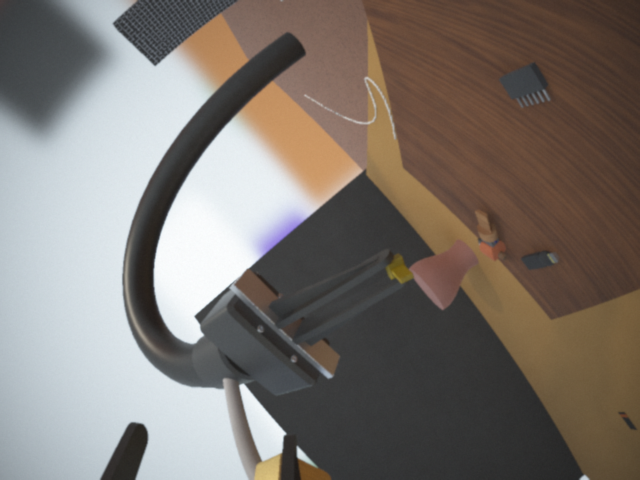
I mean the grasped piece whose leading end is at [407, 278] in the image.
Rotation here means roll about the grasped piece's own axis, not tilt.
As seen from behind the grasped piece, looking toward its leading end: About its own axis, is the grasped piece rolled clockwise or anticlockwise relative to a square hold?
anticlockwise
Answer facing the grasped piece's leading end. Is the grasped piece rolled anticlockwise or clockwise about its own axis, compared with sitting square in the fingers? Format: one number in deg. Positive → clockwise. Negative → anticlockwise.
18
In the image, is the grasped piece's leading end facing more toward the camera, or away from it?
toward
